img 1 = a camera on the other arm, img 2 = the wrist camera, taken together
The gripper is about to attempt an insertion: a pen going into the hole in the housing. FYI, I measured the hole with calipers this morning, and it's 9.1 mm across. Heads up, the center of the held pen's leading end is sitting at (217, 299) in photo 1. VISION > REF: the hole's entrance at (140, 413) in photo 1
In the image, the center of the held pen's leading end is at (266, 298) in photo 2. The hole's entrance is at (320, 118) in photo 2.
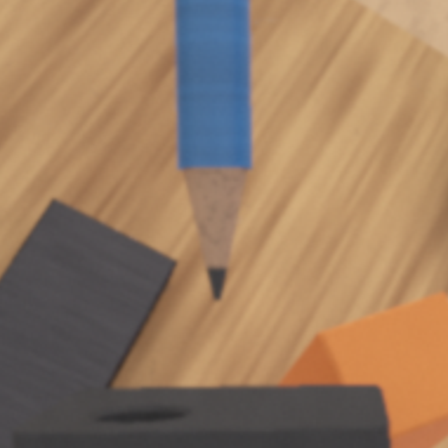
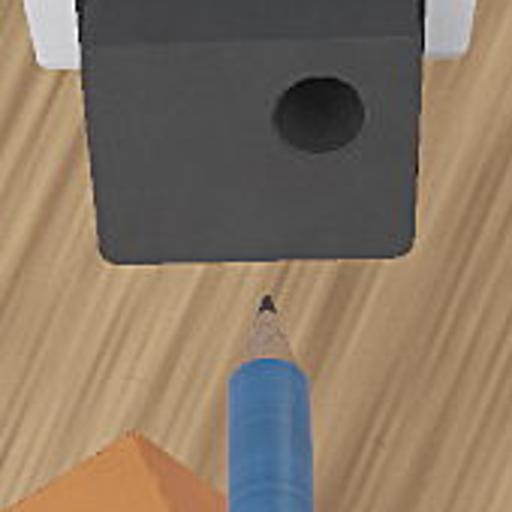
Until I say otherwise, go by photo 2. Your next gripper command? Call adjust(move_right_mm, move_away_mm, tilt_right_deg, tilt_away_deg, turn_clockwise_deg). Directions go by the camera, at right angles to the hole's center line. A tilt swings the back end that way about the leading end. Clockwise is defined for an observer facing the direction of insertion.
adjust(6.2, -14.9, 0, 0, 0)
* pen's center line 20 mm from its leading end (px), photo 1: (214, 120)
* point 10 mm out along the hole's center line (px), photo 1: (138, 311)
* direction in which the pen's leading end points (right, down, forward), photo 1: [0.01, 1.00, 0.03]
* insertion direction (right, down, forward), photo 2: [0.00, -0.75, 0.67]
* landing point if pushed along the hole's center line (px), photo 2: (265, 239)
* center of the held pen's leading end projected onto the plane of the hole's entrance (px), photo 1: (218, 389)
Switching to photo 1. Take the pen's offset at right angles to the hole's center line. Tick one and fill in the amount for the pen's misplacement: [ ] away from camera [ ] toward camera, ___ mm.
Away from camera, 14.0 mm
